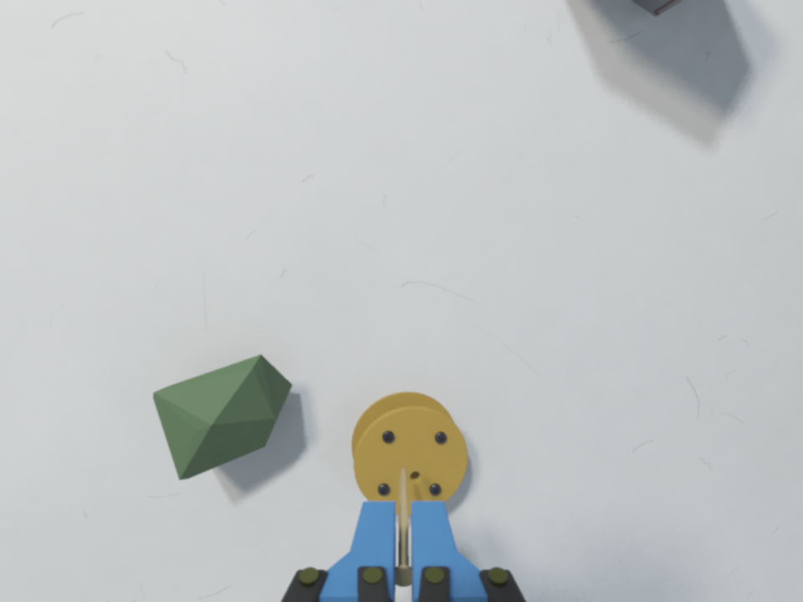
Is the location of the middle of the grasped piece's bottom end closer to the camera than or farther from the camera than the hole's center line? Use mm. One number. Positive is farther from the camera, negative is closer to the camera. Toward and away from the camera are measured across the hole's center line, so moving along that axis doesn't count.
-17
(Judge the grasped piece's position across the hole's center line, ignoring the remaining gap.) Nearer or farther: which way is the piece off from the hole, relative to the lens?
Nearer
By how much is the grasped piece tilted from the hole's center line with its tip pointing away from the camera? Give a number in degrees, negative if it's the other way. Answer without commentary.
-6
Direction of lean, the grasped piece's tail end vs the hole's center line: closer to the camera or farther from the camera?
Farther
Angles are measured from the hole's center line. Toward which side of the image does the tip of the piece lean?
Right
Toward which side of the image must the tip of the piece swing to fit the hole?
Left
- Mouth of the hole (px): [415, 476]
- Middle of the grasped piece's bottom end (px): [403, 464]
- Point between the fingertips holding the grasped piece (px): [403, 531]
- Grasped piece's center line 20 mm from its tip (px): [403, 503]
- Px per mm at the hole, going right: 2.5
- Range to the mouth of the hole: 21.0 cm
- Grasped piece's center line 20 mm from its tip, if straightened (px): [413, 495]
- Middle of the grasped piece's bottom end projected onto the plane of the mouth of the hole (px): [396, 442]
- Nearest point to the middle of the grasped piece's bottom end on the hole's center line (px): [424, 502]
